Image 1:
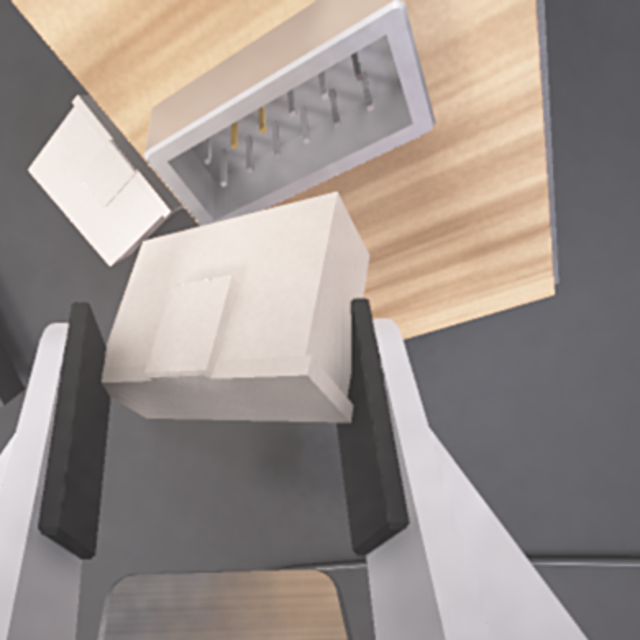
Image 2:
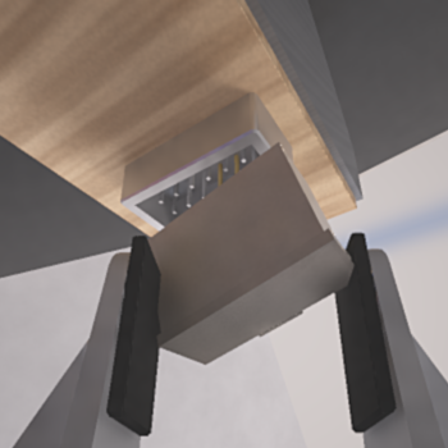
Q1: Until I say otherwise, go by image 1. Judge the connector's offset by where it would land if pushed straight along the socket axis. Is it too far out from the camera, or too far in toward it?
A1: Too far out from the camera, 6.8 mm.
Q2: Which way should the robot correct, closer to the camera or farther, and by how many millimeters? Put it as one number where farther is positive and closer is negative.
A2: -6.8 mm
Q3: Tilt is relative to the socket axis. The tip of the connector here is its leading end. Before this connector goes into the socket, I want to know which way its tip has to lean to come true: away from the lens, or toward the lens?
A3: Away from the lens
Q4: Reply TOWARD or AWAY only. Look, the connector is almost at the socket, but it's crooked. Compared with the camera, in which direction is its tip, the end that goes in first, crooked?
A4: TOWARD
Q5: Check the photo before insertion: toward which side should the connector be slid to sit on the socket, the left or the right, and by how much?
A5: The right, 5.3 mm
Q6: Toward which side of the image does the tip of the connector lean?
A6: Right
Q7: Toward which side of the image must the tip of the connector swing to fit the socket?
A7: Left
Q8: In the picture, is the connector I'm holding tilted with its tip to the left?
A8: No
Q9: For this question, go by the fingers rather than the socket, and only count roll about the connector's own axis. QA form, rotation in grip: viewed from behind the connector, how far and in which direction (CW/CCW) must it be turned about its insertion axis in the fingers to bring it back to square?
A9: 33° CW
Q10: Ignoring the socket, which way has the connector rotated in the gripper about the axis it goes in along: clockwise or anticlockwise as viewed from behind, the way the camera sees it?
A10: anticlockwise
